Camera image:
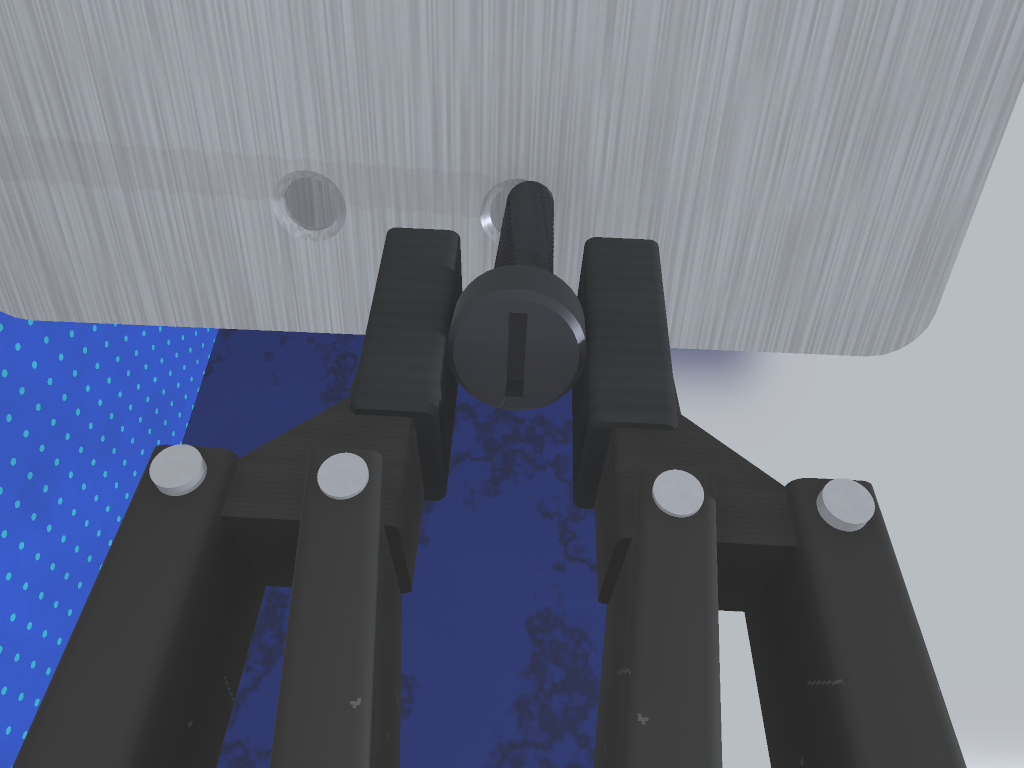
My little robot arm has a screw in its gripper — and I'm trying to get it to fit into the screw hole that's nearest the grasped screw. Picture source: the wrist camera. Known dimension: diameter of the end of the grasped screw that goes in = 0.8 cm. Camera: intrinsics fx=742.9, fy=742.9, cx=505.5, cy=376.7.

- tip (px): [530, 203]
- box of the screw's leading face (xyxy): [507, 180, 553, 225]
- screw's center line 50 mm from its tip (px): [516, 354]
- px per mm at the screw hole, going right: 5.9
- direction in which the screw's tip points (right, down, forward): [0.06, -0.52, 0.85]
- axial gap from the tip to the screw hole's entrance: 2 mm
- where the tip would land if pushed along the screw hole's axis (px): [530, 199]
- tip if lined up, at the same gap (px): [517, 219]
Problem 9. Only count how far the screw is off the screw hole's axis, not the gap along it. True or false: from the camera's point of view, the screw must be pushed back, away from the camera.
True
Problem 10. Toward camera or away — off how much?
3 mm toward the camera.
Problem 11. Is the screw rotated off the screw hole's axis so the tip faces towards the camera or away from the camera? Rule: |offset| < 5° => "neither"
neither
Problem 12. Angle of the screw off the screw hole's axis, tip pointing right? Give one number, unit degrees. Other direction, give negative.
1.2
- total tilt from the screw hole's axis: 1.3°
